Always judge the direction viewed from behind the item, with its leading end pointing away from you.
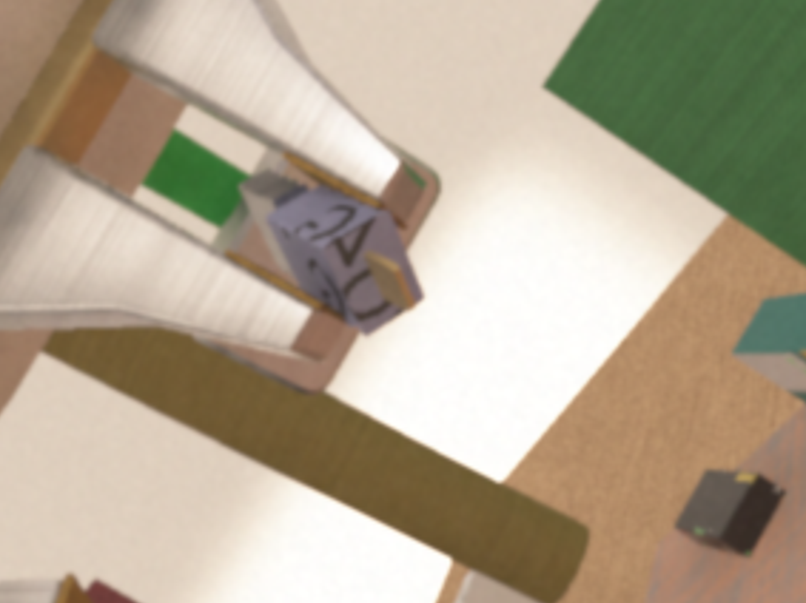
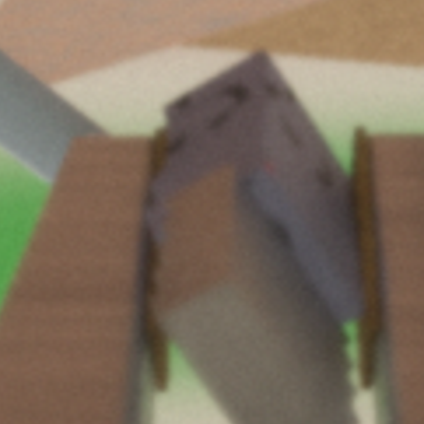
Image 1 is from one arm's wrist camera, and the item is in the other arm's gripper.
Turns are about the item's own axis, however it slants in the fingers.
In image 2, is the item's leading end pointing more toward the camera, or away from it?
away
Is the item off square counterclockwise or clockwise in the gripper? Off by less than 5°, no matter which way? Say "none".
counterclockwise
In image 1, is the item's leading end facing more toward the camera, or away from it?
toward
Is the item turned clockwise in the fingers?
no
